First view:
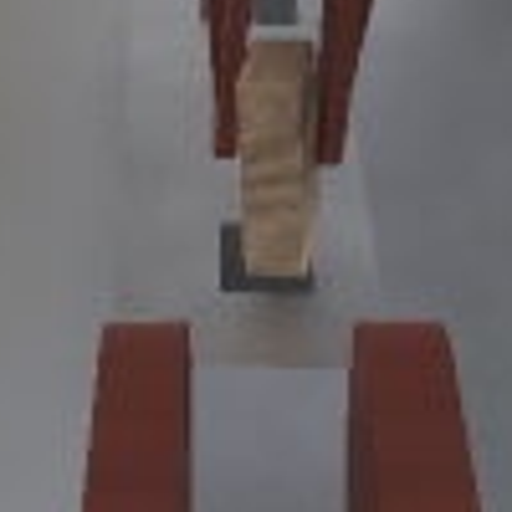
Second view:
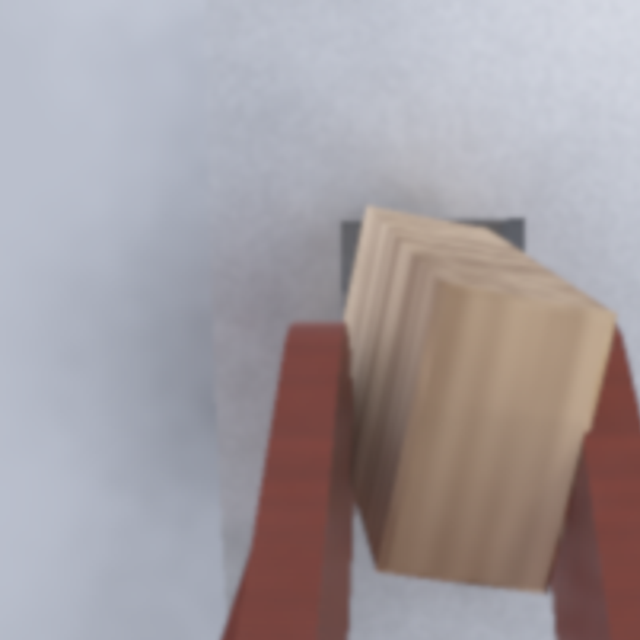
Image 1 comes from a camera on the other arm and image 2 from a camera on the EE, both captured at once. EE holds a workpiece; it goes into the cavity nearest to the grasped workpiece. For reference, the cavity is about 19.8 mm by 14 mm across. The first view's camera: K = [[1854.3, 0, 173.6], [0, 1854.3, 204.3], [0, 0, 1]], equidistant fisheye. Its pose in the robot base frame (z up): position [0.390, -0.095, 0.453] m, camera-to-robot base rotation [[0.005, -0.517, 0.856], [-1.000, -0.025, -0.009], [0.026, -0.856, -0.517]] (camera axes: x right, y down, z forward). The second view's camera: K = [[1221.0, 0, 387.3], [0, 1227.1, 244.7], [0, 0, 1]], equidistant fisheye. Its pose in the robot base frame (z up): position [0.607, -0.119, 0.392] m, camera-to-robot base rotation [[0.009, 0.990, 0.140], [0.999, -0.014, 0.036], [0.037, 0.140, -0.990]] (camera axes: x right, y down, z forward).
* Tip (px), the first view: [283, 250]
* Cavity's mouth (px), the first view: [266, 256]
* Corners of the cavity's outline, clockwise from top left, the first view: [219, 221], [308, 223], [315, 294], [221, 292]
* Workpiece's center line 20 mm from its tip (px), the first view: [279, 134]
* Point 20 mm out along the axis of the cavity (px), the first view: [273, 142]
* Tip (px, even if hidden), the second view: [405, 315]
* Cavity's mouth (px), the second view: [434, 348]
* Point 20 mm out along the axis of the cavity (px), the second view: [458, 422]
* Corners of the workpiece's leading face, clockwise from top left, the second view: [370, 211], [478, 232], [439, 414], [333, 396]
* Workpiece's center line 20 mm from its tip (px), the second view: [454, 384]
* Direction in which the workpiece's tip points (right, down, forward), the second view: [-0.12, -0.14, 0.98]
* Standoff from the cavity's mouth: 3 mm
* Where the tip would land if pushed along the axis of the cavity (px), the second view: [403, 306]
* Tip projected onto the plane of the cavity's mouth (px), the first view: [282, 269]

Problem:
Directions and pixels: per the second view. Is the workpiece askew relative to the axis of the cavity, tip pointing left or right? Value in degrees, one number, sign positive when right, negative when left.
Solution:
-5

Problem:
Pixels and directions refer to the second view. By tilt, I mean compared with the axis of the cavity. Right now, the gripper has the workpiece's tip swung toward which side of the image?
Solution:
Left

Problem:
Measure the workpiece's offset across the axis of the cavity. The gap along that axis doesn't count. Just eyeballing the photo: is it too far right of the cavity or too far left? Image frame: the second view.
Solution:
It's too far left.

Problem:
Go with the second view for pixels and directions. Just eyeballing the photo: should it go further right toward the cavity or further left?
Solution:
It should go further right.

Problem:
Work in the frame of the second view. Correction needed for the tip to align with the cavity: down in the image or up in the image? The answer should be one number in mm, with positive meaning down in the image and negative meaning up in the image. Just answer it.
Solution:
3

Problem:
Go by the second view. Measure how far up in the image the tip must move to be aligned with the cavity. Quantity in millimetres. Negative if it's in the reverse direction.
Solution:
-3

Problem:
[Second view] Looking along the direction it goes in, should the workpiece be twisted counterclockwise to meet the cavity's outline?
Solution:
Yes.

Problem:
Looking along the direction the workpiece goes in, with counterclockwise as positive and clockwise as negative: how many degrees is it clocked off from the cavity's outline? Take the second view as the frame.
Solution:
-12°

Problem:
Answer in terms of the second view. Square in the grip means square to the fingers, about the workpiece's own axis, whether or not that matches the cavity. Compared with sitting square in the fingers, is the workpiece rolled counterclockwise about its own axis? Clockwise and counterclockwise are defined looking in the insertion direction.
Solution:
No
